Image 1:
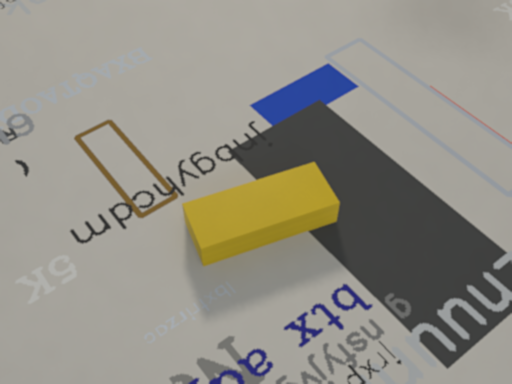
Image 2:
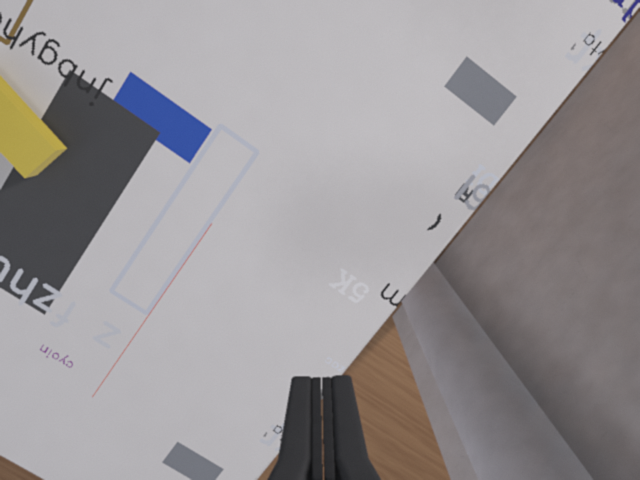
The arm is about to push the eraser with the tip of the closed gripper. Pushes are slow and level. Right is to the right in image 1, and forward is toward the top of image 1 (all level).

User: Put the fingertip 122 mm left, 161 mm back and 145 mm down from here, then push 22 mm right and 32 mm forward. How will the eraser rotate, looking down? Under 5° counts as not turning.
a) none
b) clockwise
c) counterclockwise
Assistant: b
